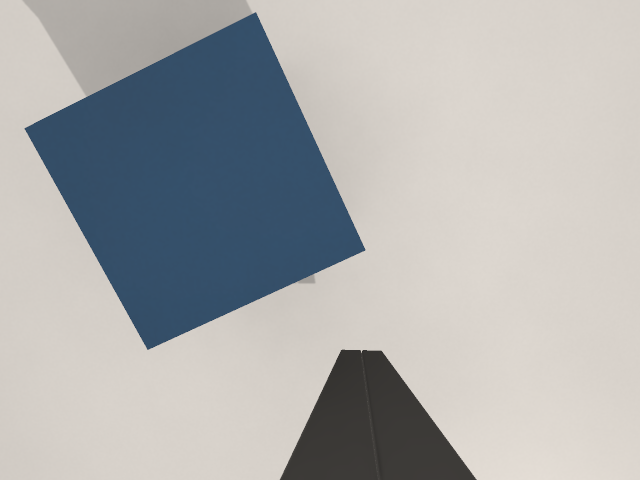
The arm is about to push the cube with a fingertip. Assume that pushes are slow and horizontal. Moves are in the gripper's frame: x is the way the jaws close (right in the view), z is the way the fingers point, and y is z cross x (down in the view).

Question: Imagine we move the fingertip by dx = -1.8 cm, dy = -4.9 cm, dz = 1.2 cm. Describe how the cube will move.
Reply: It slides, and turns counterclockwise by about 35° (seen from above).
